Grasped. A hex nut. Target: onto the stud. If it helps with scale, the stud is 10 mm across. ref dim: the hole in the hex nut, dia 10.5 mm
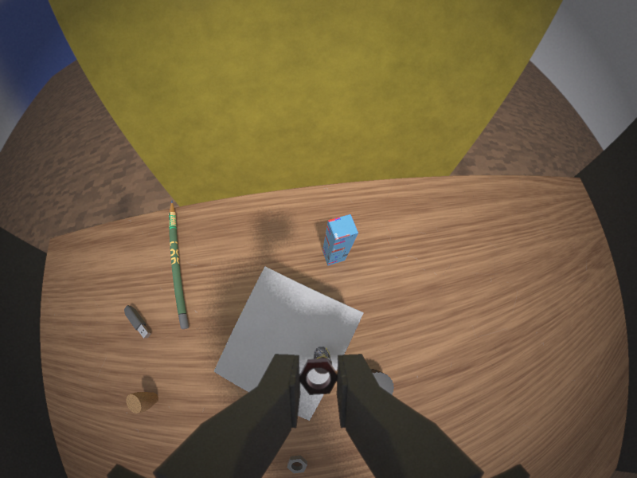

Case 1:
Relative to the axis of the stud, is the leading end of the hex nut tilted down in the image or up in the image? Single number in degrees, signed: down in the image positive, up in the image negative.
0

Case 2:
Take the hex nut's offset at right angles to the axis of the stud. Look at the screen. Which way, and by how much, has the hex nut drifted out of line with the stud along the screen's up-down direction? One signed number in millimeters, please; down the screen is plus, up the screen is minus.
+3.3 mm

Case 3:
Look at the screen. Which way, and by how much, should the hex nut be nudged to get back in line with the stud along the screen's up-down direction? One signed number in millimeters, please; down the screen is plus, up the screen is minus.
-3.3 mm
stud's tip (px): [322, 365]
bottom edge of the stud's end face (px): [322, 374]
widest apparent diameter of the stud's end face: 19 px
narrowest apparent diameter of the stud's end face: 18 px
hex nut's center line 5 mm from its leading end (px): [318, 376]
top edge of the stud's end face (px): [322, 356]
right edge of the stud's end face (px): [332, 365]
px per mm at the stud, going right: 2.0

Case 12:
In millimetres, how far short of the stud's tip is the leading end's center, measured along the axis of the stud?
Can't tell exactly from nearly end-on: roughly 0 to 11 mm. A side view would settle it.
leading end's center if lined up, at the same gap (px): [322, 367]
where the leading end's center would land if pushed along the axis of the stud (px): [318, 371]
